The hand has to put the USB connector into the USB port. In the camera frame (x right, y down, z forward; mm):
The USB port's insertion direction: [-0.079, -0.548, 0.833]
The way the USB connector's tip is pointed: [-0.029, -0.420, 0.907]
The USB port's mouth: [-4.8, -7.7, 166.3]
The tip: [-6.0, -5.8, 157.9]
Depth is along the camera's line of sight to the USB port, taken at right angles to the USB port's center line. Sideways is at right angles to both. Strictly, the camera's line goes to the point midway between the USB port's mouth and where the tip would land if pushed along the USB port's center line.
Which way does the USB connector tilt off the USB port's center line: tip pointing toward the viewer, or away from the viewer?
Away
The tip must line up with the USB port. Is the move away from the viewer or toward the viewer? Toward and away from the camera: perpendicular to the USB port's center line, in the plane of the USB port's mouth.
Away
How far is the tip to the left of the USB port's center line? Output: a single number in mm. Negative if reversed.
1.6
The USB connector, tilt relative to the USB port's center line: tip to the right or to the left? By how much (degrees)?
Right, 2°
